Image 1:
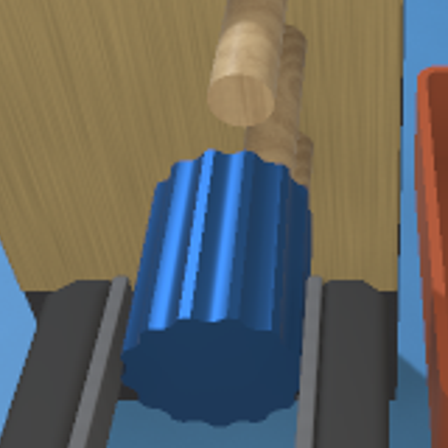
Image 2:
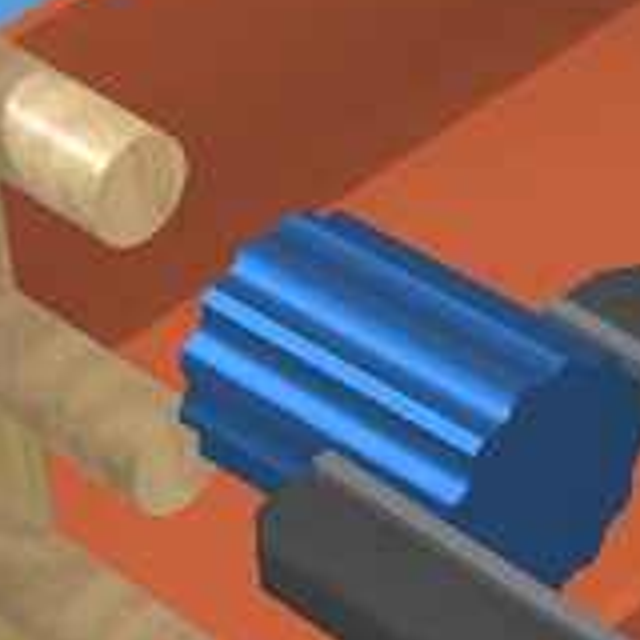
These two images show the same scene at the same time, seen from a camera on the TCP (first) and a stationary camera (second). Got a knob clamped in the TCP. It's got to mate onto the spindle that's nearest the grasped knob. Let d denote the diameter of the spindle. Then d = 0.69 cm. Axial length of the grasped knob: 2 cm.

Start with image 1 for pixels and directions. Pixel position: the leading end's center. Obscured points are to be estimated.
[233, 208]
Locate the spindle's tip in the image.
[240, 101]
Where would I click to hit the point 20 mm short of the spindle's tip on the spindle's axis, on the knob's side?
[216, 242]
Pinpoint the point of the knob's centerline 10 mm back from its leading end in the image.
[224, 285]
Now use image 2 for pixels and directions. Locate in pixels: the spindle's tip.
[139, 190]
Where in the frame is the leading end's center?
[280, 338]
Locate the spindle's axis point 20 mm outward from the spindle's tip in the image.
[388, 340]
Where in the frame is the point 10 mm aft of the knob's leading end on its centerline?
[411, 412]
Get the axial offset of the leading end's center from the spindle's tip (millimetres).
11.0
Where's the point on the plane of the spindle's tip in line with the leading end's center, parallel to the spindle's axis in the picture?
[148, 256]
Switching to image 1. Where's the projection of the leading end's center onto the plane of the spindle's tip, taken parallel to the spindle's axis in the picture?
[245, 135]
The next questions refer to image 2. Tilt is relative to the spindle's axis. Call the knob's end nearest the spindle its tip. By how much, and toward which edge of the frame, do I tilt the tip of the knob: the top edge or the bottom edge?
2° toward the top edge
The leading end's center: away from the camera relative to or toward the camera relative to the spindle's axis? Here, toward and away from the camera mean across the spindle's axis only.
Away
